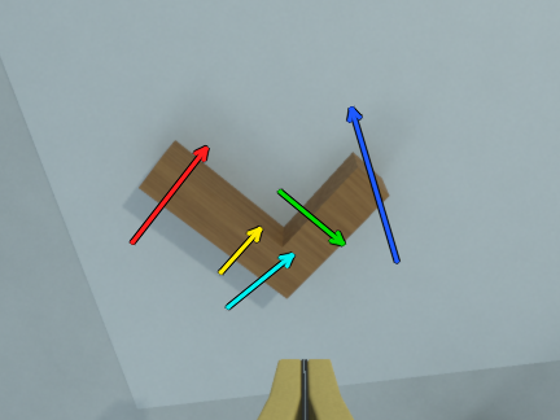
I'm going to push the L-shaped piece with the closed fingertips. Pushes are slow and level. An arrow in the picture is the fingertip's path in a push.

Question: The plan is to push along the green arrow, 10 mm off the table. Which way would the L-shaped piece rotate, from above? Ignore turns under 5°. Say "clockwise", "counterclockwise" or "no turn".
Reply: clockwise
